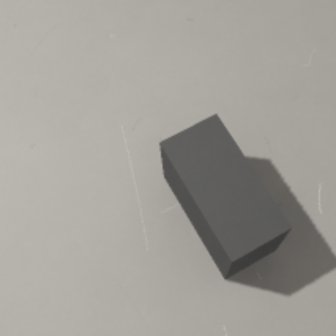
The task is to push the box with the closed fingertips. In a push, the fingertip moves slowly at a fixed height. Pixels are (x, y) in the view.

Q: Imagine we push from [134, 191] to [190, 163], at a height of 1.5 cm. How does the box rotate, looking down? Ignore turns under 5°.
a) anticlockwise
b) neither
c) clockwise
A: c
